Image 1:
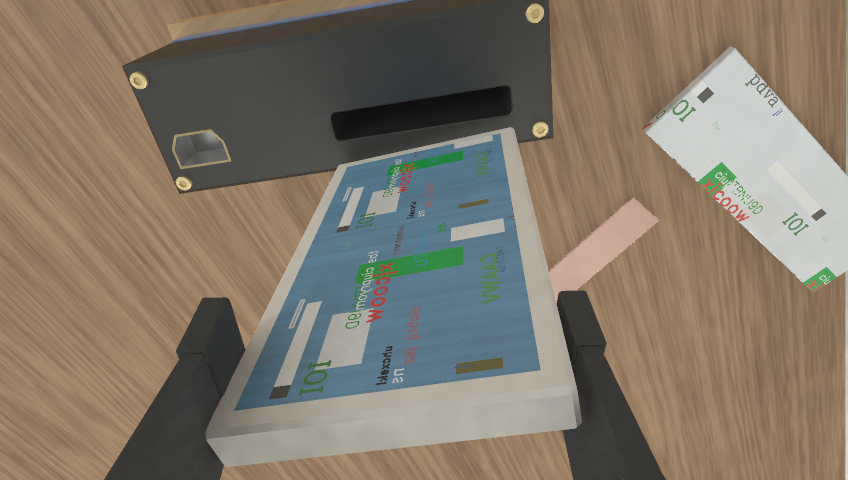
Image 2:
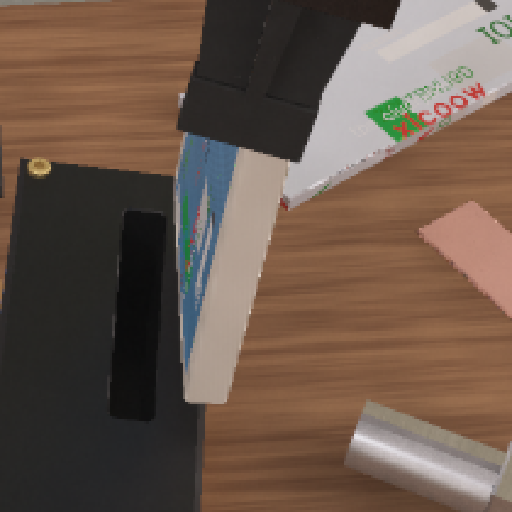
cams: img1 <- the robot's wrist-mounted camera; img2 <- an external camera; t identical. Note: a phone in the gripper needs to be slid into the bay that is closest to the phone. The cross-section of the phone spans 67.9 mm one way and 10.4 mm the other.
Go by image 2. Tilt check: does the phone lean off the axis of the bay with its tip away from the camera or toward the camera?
away
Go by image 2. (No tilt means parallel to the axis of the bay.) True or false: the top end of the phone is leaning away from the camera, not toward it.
False
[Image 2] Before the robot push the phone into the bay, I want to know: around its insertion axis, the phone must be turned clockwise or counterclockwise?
Clockwise
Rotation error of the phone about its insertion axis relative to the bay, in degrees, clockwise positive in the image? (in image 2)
-5.3
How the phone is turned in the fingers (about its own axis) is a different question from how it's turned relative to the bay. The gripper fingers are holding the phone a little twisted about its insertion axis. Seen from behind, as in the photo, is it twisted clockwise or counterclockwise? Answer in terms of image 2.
Counterclockwise
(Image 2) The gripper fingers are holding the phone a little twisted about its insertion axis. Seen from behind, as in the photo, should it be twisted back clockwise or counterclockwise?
Clockwise
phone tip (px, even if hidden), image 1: (425, 158)
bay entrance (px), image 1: (420, 114)
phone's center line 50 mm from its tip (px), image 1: (415, 224)
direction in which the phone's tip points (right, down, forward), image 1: [0.06, -0.53, 0.85]
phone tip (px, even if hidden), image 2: (198, 291)
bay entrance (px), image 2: (138, 310)
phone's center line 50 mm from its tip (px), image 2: (228, 160)
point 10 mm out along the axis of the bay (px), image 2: (143, 284)
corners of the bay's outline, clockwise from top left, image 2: (124, 208), (166, 213), (153, 421), (107, 415)
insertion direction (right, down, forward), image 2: [-0.05, 0.64, 0.76]
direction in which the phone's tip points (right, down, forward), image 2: [-0.04, 0.60, 0.80]
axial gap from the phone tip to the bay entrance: 10.1 mm
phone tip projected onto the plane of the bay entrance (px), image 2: (192, 317)
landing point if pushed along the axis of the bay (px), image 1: (425, 148)
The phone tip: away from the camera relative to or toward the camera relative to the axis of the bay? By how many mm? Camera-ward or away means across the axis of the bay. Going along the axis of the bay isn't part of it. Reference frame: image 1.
away, 13.7 mm
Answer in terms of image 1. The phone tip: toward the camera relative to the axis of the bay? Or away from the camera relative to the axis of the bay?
away
